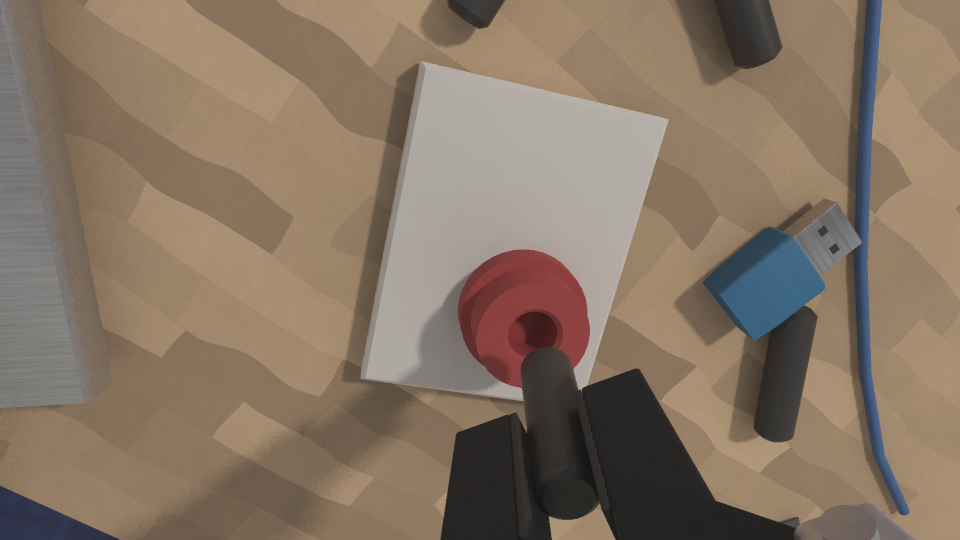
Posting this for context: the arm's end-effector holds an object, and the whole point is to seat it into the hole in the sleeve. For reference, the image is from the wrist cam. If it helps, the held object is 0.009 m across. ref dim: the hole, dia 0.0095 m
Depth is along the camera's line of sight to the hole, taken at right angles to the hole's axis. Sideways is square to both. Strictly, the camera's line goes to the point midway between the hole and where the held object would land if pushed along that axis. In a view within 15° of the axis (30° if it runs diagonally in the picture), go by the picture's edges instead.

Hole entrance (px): (533, 336)
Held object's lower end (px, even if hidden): (545, 366)
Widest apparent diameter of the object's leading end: 39 px
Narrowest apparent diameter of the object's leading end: 33 px
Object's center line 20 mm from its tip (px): (558, 438)
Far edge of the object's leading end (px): (553, 381)
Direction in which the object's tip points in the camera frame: [0.00, -0.39, 0.92]
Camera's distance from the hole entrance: 12.7 cm
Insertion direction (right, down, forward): [-0.13, -0.33, 0.93]
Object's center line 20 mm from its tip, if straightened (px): (577, 430)
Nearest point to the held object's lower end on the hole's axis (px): (546, 361)
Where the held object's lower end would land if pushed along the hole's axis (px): (533, 341)
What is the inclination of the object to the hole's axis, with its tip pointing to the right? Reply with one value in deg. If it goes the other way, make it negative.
9
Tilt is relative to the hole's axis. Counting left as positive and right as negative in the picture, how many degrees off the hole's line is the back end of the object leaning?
9°
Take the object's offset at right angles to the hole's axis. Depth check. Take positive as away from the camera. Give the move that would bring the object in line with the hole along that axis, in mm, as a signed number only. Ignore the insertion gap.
-0.9
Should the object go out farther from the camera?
No
